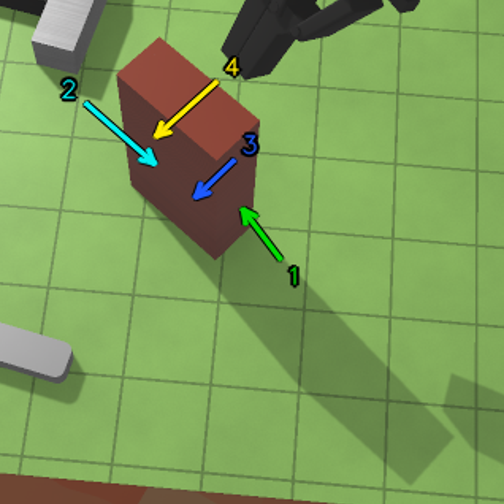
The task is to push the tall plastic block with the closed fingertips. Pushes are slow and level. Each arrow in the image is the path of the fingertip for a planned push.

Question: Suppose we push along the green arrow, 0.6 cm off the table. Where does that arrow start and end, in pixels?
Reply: From [280, 258] to [243, 209]

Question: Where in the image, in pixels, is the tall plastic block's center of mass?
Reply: [189, 156]

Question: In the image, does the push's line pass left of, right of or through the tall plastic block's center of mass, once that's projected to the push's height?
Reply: Right of it

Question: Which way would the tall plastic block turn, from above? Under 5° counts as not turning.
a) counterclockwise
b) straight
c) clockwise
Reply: a
